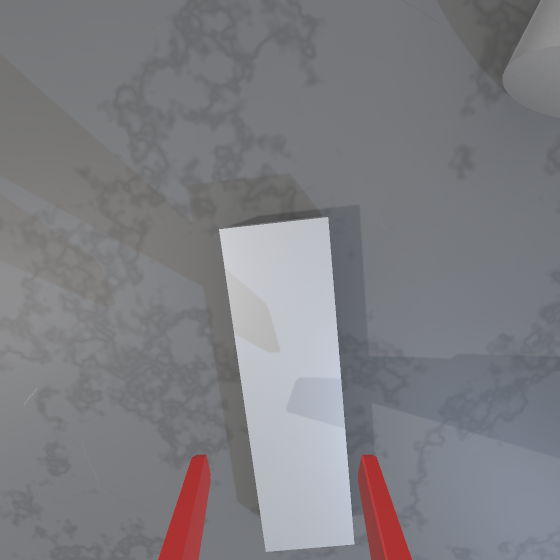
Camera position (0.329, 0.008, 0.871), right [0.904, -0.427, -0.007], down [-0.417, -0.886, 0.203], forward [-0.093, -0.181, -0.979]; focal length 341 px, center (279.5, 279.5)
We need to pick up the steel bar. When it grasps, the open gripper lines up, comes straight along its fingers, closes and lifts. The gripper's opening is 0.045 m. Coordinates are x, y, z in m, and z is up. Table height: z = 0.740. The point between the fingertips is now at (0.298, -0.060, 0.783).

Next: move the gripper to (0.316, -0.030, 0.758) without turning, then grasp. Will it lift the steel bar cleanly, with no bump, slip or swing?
No

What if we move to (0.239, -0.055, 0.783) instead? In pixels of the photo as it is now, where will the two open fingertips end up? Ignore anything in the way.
(35, 522) and (179, 521)

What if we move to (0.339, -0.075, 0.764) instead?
(343, 417) and (472, 416)

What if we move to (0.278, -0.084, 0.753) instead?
(209, 476) and (321, 476)

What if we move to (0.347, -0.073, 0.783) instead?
(377, 438) and (532, 438)
